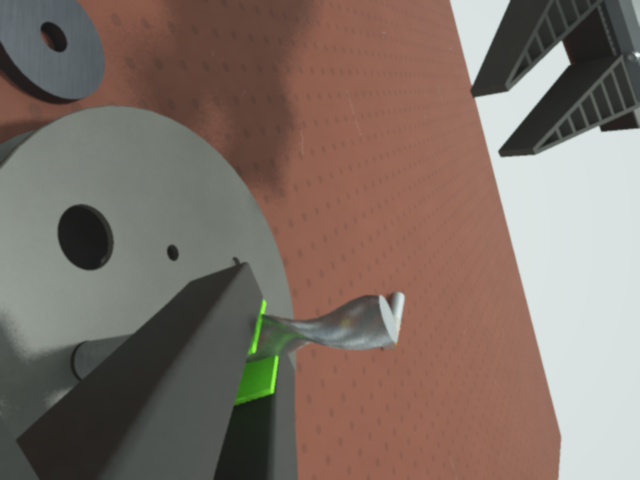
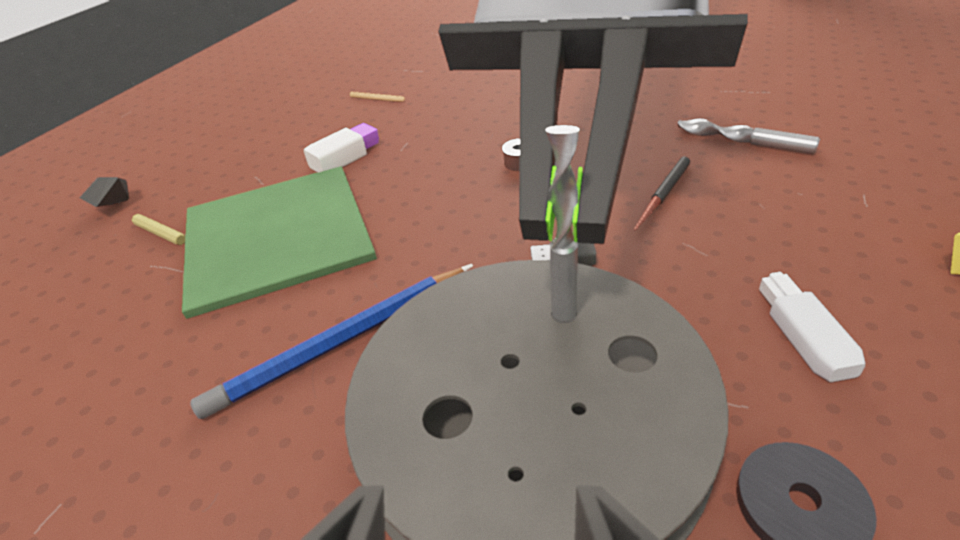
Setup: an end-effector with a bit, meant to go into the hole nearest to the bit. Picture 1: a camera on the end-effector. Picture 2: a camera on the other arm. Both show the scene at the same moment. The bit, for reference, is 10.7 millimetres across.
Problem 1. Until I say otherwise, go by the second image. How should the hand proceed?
It's lined up and straight, so guide it straight in.

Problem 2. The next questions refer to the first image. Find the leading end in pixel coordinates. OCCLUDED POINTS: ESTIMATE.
(88, 361)

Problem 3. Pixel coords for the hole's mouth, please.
(88, 361)

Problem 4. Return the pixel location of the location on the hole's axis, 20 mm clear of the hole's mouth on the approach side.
(143, 353)

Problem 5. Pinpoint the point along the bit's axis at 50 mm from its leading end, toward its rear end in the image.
(242, 339)

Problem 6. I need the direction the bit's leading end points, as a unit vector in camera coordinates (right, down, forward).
[-0.87, 0.20, 0.45]

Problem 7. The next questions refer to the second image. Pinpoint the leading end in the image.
(564, 313)

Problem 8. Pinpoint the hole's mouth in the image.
(564, 313)

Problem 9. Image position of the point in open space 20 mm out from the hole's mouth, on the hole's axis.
(563, 279)

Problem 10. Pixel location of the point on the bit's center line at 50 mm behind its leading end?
(563, 218)

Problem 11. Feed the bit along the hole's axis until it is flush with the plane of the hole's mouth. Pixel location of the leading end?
(564, 313)

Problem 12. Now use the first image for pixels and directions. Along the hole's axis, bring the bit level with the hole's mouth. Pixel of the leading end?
(88, 361)
